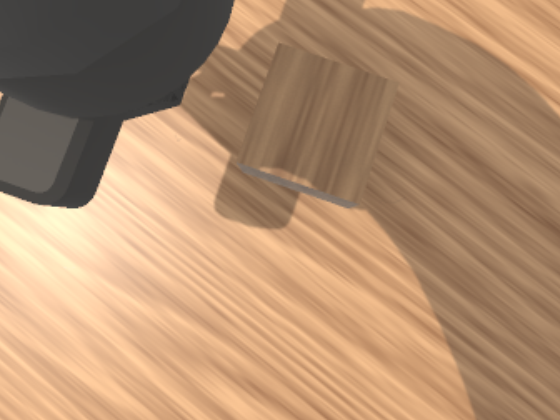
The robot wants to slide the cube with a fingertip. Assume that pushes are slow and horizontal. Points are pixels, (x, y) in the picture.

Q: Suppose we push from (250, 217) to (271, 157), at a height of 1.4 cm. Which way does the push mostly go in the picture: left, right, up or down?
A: up

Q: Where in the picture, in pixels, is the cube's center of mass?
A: (315, 130)

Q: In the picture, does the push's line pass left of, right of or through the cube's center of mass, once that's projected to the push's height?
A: Left of it

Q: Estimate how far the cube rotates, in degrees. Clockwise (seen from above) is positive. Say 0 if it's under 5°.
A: 22
